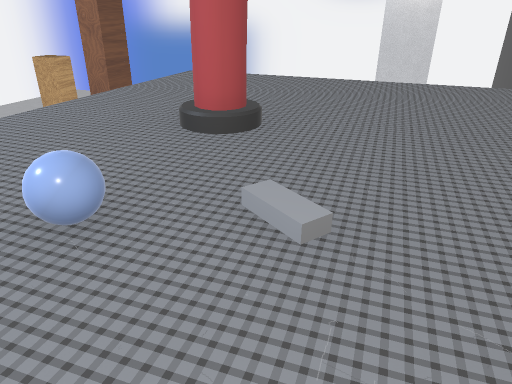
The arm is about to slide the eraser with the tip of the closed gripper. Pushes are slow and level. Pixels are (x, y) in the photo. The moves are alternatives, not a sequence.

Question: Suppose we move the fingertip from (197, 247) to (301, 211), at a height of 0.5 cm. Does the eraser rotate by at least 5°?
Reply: Yes.

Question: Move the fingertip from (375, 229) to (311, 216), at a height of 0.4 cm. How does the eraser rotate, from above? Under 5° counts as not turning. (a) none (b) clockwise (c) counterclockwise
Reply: b

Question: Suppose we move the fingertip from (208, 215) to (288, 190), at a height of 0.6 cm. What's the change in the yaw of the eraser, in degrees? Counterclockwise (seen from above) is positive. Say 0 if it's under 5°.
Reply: -55

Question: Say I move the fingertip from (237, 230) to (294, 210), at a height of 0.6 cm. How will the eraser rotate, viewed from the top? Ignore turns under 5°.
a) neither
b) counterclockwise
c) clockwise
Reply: b

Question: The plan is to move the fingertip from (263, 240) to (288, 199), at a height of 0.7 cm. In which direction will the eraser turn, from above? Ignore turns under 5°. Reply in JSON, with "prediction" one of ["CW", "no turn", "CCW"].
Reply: {"prediction": "CCW"}

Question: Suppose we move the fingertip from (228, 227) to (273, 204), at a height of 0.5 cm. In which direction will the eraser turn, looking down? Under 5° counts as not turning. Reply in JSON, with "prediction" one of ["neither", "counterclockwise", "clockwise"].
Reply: {"prediction": "clockwise"}

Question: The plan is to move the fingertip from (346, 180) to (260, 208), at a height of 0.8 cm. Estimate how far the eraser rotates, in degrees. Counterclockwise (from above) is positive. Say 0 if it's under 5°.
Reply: 37

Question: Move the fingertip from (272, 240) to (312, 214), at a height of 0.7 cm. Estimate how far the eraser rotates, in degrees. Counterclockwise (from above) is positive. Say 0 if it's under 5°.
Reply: 45
